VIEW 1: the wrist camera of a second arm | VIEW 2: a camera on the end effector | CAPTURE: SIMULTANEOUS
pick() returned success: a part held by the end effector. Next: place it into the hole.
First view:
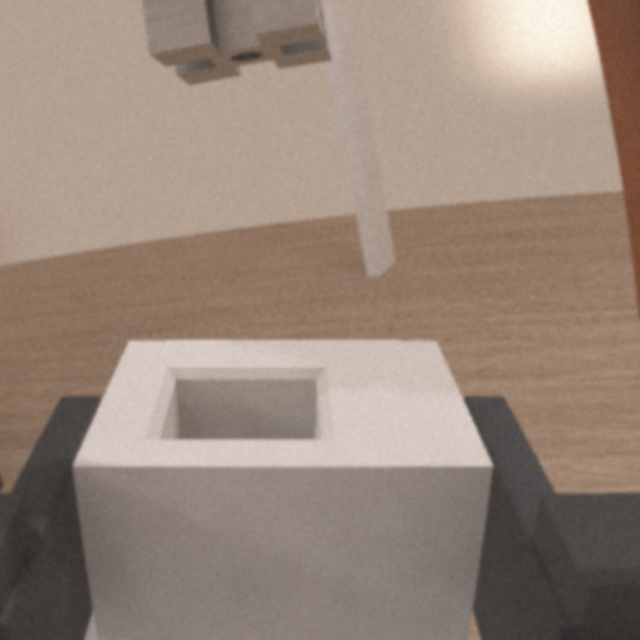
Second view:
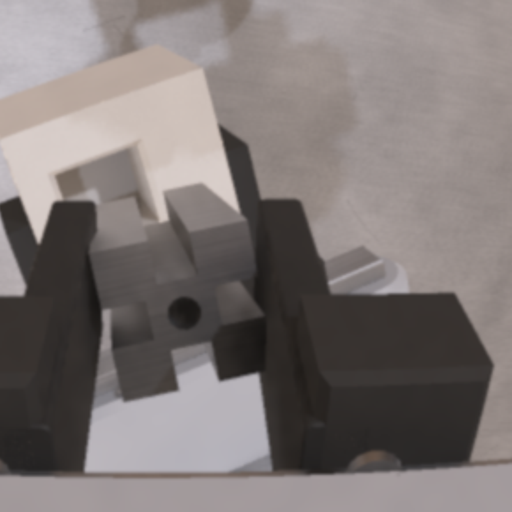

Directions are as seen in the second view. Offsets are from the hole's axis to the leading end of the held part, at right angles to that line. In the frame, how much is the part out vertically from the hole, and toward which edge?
6.2 mm, toward the top edge

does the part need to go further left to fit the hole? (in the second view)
no

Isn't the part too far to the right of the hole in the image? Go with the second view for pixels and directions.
No

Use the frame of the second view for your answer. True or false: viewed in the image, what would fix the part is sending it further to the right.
True

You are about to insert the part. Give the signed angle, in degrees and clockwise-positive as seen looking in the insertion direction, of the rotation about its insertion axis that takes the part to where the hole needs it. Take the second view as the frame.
-7°

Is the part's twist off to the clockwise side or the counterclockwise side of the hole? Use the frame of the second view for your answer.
clockwise

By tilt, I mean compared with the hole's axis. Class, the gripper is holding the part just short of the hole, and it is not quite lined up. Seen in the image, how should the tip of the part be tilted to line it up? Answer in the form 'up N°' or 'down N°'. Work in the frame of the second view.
up 13°

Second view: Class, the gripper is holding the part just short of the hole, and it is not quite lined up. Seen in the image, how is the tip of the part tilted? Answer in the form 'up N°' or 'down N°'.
down 13°

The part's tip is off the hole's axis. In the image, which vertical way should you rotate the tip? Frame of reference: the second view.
Up

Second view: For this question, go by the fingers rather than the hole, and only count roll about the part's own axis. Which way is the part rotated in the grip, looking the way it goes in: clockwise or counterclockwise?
counterclockwise

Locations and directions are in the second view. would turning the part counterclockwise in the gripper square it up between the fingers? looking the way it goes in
no

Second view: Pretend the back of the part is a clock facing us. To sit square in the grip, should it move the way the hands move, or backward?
It should move the way the hands move, 11°.

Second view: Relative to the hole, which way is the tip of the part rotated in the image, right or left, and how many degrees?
Right, 12 degrees
